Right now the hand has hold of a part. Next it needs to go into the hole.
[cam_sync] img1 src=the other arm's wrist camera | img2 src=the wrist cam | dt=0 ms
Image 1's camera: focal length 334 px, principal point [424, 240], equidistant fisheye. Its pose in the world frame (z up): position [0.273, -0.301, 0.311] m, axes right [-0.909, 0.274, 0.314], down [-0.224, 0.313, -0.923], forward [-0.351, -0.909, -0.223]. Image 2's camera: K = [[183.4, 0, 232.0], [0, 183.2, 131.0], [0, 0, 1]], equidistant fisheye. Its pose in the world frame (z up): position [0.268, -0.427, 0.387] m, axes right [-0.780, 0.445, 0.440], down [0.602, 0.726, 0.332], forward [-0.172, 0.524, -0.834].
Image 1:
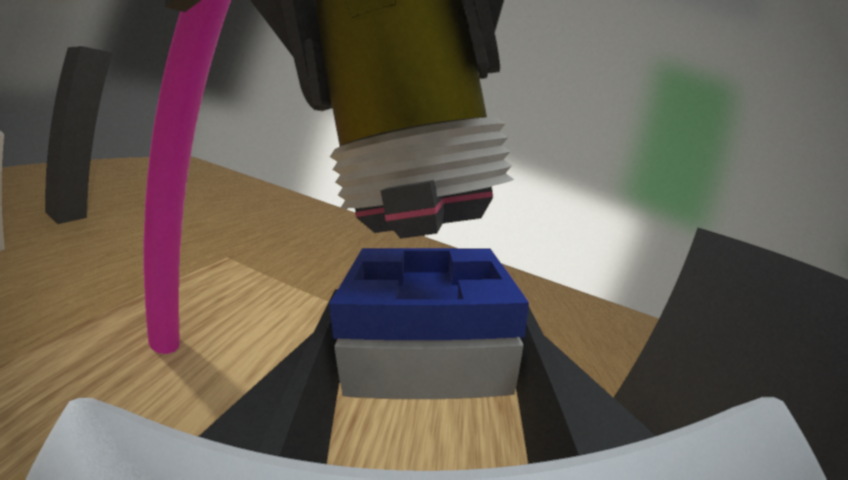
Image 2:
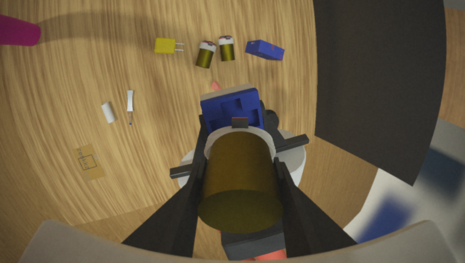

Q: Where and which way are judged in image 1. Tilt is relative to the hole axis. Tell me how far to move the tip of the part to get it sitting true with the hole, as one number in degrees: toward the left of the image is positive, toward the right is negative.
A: 10°

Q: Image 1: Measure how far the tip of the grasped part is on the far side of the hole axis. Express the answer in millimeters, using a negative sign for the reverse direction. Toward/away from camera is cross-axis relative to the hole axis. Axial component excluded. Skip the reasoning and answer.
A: -3.1

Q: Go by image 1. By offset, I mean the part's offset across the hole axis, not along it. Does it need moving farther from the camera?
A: Yes.

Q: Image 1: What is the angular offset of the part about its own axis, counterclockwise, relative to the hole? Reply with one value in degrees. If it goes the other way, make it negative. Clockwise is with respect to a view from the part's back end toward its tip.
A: -11

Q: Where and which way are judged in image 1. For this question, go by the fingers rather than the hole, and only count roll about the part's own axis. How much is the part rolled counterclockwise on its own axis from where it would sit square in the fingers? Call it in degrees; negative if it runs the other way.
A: 0

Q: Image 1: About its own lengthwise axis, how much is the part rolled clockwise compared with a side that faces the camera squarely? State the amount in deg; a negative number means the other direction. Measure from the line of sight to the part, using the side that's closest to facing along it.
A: 12

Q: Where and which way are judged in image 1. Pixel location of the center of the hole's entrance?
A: [427, 270]

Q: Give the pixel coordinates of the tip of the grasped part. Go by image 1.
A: [429, 222]

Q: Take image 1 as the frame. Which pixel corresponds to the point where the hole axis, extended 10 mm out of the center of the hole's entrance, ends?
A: [428, 227]

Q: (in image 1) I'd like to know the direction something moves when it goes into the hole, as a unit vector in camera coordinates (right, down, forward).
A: [0.00, 0.97, 0.25]

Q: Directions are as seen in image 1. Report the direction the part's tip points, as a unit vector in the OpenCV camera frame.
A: [0.18, 0.95, 0.24]

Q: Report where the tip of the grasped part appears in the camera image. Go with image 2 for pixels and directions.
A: [239, 136]

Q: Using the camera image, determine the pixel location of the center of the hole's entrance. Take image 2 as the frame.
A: [235, 123]

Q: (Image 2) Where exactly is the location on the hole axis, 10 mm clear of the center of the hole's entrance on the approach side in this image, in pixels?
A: [238, 130]

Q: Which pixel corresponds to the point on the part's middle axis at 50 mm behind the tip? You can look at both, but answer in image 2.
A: [240, 202]

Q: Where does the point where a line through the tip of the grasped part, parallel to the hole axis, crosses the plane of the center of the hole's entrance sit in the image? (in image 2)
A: [236, 127]

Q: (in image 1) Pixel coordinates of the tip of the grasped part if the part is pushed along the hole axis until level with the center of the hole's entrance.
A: [428, 274]
